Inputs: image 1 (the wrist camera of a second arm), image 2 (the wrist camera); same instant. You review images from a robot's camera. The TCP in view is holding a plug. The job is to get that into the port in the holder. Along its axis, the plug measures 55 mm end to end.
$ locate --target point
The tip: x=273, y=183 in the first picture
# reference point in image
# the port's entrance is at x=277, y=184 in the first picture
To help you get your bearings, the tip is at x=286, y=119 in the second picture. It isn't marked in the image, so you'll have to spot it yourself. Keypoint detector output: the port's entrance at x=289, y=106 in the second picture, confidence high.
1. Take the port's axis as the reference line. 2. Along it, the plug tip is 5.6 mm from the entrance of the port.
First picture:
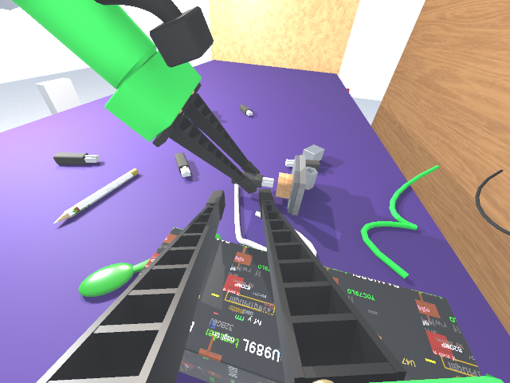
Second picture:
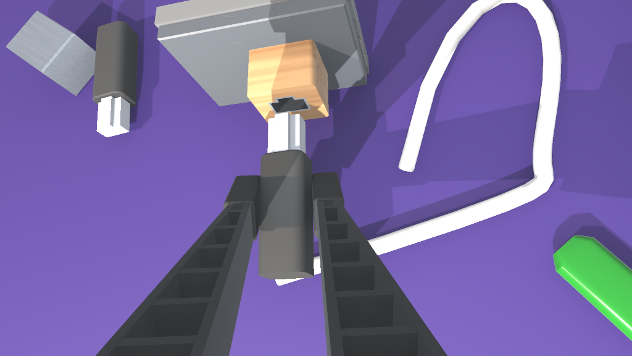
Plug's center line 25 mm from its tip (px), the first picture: x=254, y=180
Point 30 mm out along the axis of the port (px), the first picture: x=255, y=180
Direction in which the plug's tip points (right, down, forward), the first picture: [0.98, 0.16, -0.08]
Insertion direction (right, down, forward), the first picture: [0.98, 0.16, -0.09]
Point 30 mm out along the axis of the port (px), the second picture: x=289, y=184
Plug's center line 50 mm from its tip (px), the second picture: x=286, y=260
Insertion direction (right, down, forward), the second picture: [-0.01, -0.94, 0.35]
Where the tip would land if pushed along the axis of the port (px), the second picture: x=287, y=105
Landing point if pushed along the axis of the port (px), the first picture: x=277, y=183
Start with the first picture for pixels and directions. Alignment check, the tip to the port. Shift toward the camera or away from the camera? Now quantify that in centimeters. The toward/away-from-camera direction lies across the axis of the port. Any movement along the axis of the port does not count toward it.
Toward, 0.04 cm
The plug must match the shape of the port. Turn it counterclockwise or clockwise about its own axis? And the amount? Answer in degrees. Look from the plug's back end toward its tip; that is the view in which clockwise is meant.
Clockwise, 2.2°
